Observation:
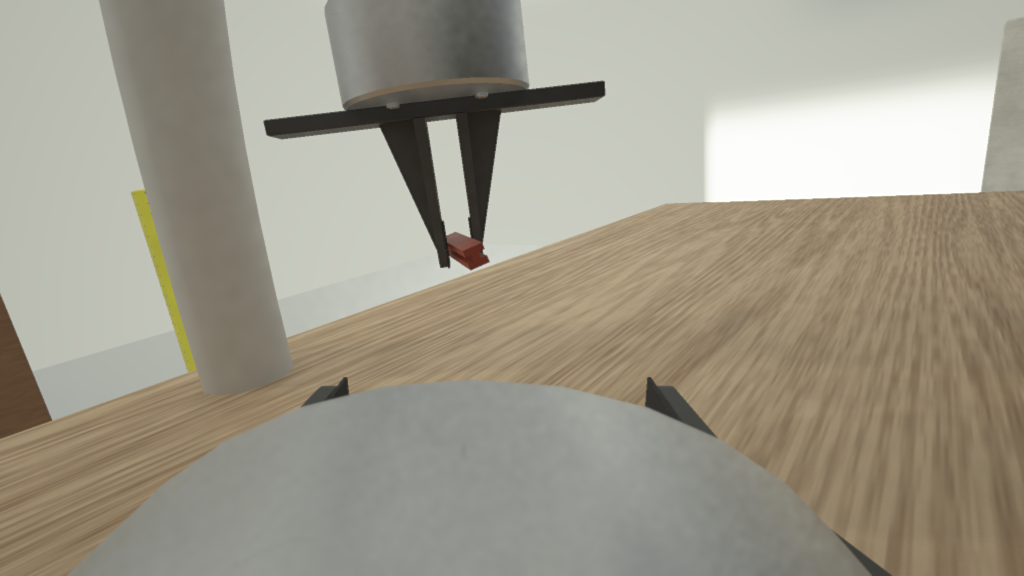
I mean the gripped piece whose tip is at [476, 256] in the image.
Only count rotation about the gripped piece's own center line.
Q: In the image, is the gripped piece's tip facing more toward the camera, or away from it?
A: Toward

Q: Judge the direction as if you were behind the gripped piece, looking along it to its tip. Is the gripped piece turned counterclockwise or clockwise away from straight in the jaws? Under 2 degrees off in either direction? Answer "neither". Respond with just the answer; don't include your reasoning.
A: Clockwise
